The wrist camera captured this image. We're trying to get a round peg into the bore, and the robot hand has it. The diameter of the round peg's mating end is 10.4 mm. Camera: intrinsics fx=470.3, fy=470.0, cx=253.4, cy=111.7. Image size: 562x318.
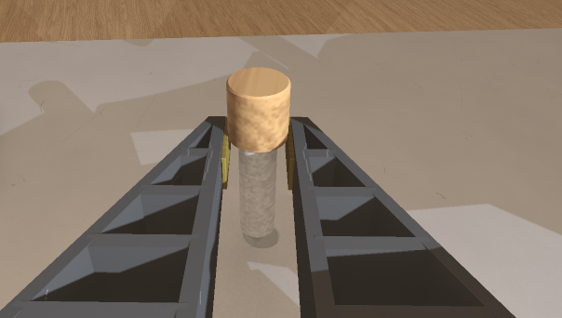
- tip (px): x=257, y=238
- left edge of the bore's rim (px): x=244, y=231
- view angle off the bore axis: 43.3°
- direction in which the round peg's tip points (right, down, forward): [0.00, 0.84, 0.54]
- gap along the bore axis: 2 mm
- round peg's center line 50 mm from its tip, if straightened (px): x=276, y=100
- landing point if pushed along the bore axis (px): x=256, y=243

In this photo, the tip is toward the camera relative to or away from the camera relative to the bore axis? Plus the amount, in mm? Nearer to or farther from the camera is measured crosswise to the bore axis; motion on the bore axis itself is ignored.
toward, 4 mm

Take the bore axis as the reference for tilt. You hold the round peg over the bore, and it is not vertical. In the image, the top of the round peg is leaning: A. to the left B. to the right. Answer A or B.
A

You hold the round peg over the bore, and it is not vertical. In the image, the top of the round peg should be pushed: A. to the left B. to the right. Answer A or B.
B
